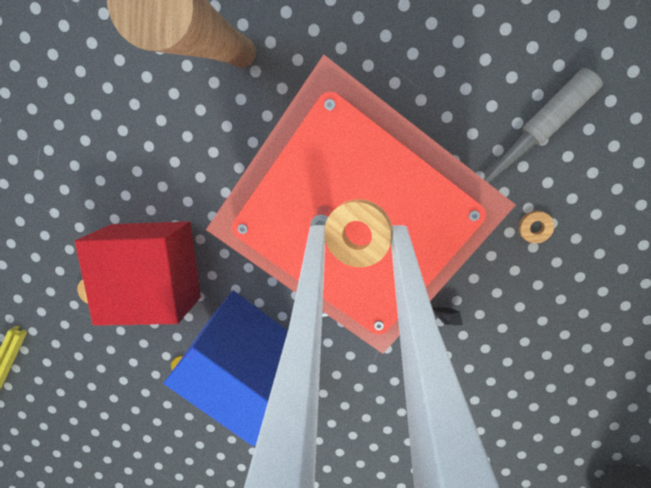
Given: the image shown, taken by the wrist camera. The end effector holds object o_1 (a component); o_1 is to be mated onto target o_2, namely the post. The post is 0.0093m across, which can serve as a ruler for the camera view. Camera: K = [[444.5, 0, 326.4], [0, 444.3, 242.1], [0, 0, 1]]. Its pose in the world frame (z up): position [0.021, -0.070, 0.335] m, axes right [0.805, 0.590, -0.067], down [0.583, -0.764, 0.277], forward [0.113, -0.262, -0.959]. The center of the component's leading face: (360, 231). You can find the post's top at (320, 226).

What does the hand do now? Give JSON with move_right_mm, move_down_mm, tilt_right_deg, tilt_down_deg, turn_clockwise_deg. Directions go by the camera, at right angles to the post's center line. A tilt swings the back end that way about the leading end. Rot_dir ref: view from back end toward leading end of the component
{"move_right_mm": -16.1, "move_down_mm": 7.8, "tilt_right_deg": 13, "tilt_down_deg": -3, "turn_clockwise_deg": 0}
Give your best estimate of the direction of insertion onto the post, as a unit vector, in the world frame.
[0.00, 0.00, -1.00]
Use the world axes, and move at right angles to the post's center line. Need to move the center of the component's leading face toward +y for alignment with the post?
no
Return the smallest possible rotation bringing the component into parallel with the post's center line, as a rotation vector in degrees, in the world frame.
[-10, 9, 0]
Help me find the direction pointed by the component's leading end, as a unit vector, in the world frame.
[0.15, 0.17, -0.97]
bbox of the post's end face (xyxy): [314, 220, 327, 232]
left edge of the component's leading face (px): (328, 228)
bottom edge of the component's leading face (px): (359, 261)
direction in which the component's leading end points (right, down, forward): [0.28, -0.31, 0.91]
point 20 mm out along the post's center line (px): (316, 239)
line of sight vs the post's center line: 15°
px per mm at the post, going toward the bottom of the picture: 2.3
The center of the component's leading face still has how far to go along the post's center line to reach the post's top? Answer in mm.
Hard to tell when looking along the axis: about 28 to 48 mm. A look from the side would help.
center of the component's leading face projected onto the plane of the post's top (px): (359, 208)
